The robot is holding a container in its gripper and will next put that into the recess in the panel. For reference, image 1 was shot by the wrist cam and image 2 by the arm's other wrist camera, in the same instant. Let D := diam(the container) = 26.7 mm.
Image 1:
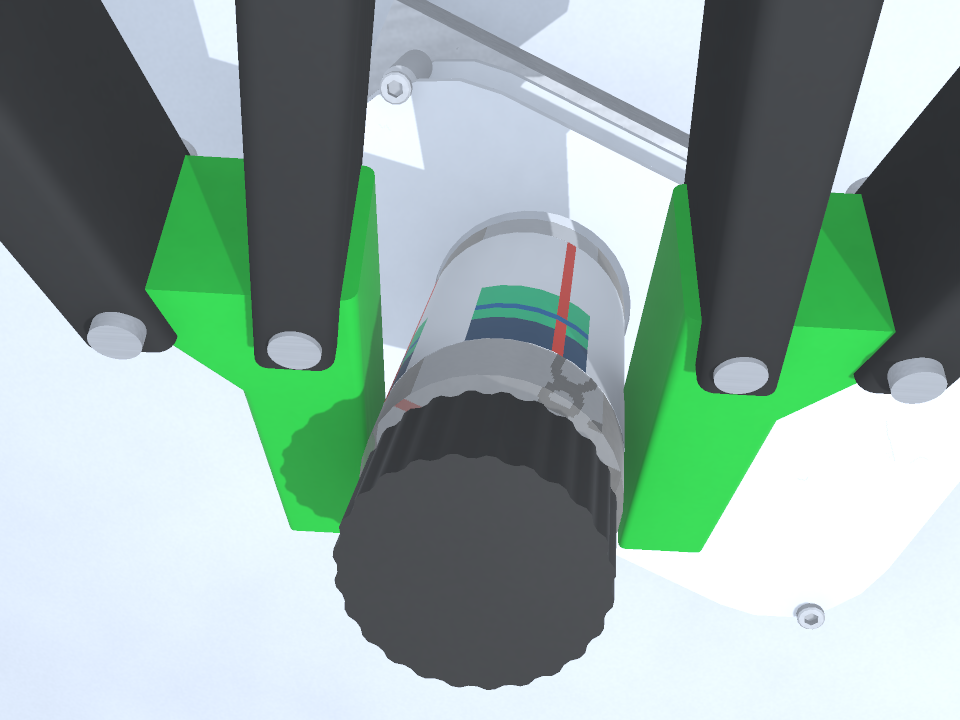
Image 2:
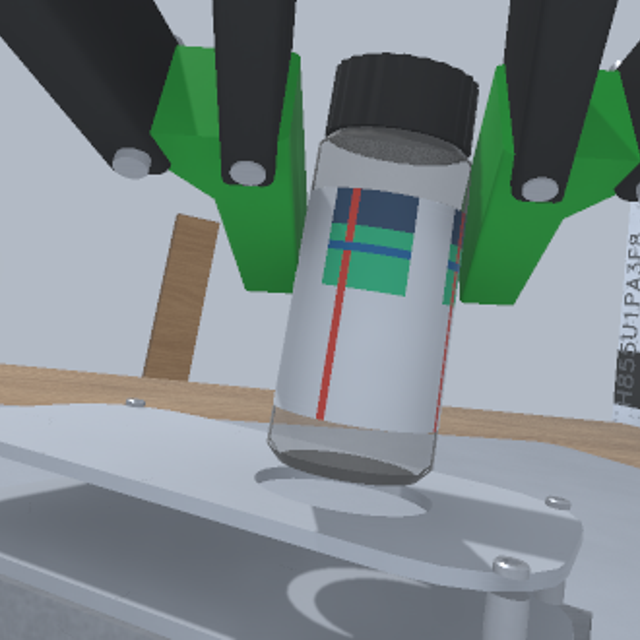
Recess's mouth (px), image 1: (531, 305)
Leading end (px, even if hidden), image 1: (529, 304)
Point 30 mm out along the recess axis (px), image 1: (511, 399)
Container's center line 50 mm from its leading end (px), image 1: (490, 490)
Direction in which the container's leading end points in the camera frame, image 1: [0.12, -0.42, 0.90]
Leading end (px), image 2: (347, 466)
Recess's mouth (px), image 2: (343, 488)
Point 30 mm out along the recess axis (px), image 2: (372, 300)
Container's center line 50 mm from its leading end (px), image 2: (394, 161)
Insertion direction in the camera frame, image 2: [-0.16, 0.97, -0.20]
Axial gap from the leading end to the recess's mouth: 3.7 mm
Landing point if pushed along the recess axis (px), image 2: (343, 491)
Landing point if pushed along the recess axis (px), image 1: (531, 295)

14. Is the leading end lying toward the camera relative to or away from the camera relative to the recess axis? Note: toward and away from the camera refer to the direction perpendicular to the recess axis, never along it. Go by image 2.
Toward

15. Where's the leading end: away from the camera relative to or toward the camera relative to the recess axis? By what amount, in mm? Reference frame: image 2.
Toward, 1.7 mm

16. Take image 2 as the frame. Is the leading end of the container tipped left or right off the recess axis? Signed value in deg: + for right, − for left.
0

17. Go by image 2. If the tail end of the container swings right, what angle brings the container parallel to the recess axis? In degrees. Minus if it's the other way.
0

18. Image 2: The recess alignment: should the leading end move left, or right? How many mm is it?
Left, 0.1 mm
